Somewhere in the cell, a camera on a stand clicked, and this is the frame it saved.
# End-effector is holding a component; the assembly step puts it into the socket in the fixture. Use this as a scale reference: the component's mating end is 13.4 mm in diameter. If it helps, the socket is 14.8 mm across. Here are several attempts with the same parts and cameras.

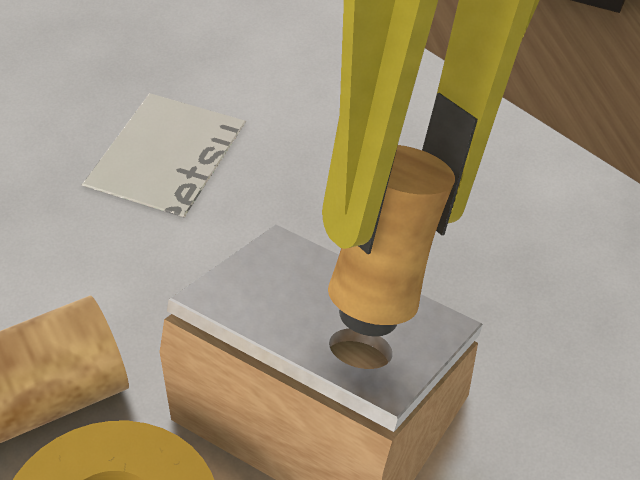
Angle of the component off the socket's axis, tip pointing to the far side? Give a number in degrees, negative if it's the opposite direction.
-0.2
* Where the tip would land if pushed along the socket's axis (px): (360, 347)
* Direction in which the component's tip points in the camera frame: [-0.19, 0.83, 0.52]

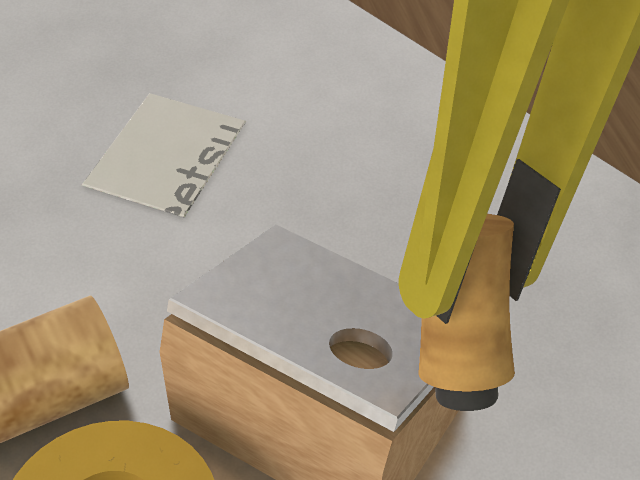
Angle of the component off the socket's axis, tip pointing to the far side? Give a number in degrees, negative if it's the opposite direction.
-13.9
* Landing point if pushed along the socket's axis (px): (463, 410)
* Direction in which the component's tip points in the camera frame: [0.05, 0.96, 0.26]

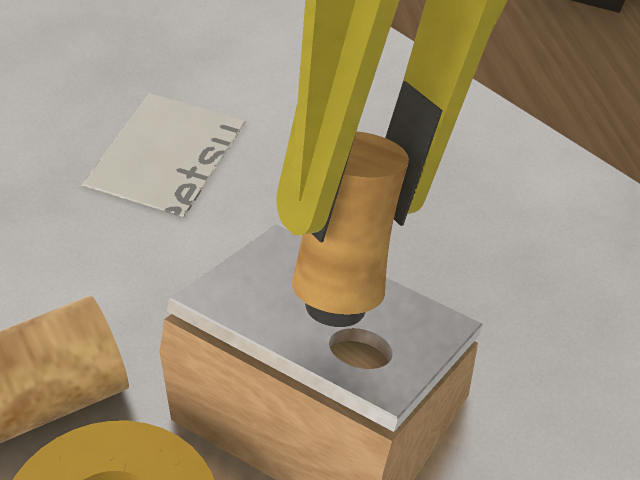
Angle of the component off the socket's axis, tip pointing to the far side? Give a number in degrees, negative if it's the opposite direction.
-0.7
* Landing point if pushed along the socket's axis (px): (325, 348)
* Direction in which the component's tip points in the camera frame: [-0.12, 0.85, 0.51]

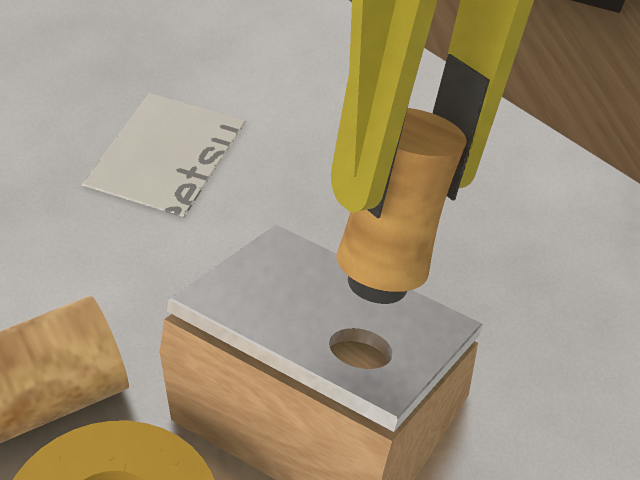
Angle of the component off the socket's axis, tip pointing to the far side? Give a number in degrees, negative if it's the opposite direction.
0.0
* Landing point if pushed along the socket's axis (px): (360, 348)
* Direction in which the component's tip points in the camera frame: [-0.18, 0.83, 0.53]

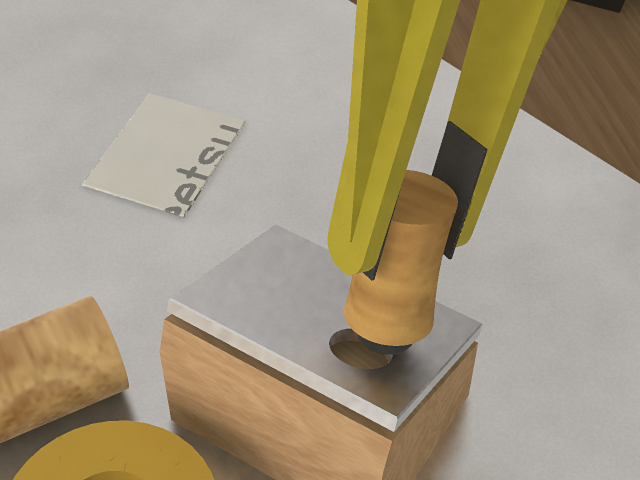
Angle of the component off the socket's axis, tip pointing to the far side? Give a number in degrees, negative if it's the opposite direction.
4.8
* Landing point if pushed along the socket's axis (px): (383, 342)
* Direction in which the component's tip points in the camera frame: [-0.10, 0.80, 0.59]

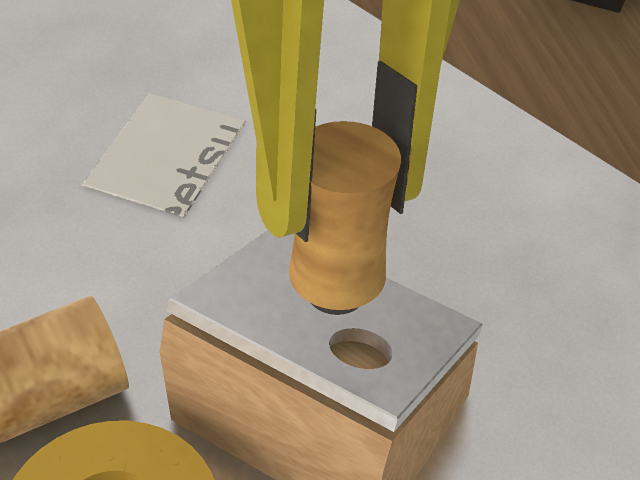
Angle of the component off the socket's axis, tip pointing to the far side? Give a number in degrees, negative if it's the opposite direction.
14.8
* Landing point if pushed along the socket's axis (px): (319, 360)
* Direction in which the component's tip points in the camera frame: [-0.04, 0.69, 0.72]

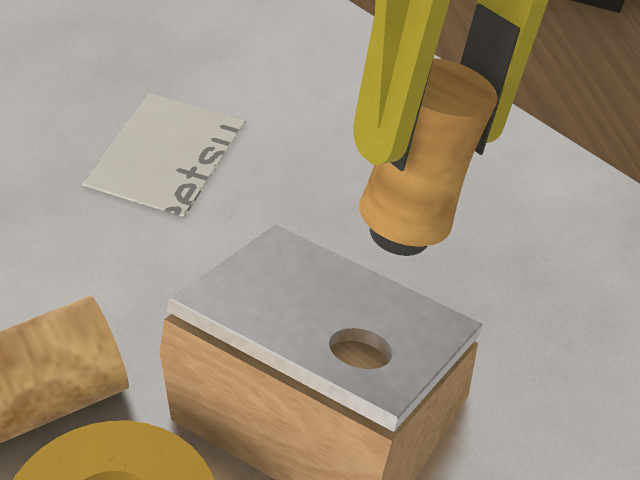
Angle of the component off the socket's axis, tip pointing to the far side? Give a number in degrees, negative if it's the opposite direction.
6.8
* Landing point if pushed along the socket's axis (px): (371, 341)
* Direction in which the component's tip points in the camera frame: [-0.20, 0.75, 0.62]
